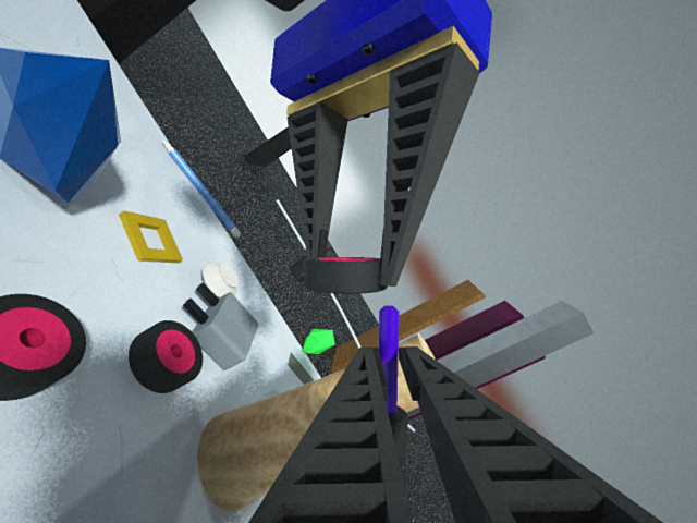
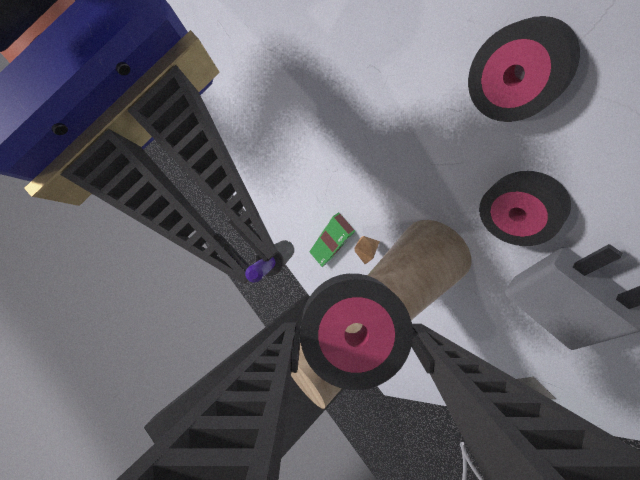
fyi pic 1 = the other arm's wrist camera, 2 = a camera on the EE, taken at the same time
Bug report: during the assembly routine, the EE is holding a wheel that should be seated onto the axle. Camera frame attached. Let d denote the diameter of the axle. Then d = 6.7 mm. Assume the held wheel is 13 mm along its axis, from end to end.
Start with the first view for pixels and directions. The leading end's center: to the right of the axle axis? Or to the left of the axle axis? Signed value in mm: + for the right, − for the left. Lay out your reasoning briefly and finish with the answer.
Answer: Leading end at (346, 287), axle at (389, 306)
Gap along the axis ≈ 0.7 mm
Pushed straight on, it lands at (346, 288)
Its miss has a component of 42.2 px to the left
Scale that way ≈ 2.52 px/mm
Offset = 42.2 / 2.52 = 16.7 mm
So: -16.7
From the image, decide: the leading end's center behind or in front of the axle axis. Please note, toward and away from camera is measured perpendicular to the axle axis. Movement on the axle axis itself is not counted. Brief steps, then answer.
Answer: The first view: leading end at (346, 287), axle at (389, 306)
The second view: leading end at (351, 322), axle at (253, 274)
Let g be the gap along the axis, d the offset away from the first view's camera, and s the offset to the right in the first view
s ≈ -16.8 mm
In the first view it looks 8.0 mm out along the axis: 0.98 g + 0.2 d + 0.02 s = 8.0
In the second view it looks 37.3 mm across the axis (down is positive): 1.0 d + 0.03 s = 37.3
Solving: g = 0.8 mm, d = 37.8 mm
So: behind
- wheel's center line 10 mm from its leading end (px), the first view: (346, 265)
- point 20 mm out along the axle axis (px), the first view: (390, 247)
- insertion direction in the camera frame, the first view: [-0.01, 1.00, 0.07]
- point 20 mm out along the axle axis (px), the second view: (239, 285)
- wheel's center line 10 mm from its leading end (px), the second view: (355, 332)
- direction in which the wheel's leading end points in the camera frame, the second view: [-0.01, -0.05, 1.00]
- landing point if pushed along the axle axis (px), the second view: (351, 321)
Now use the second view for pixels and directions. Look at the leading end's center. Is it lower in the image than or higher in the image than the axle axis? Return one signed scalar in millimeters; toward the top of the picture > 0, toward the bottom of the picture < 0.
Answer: -18.3
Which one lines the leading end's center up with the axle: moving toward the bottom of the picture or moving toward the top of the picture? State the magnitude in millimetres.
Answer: up, 18.3 mm
